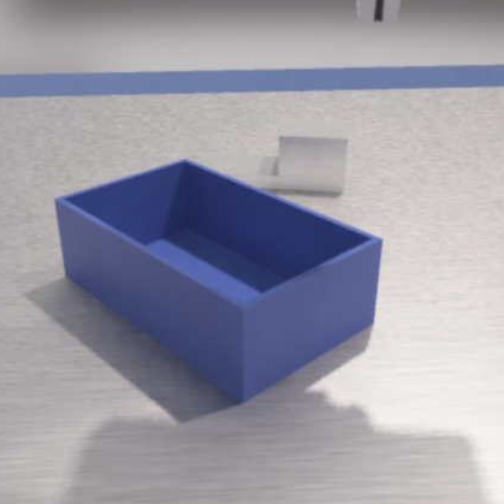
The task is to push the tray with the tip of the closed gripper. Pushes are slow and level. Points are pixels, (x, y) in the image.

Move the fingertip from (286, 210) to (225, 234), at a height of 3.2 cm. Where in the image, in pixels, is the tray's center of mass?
(209, 270)

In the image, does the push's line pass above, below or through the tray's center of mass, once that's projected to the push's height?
Above it

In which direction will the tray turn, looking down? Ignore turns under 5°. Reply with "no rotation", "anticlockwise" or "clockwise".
anticlockwise
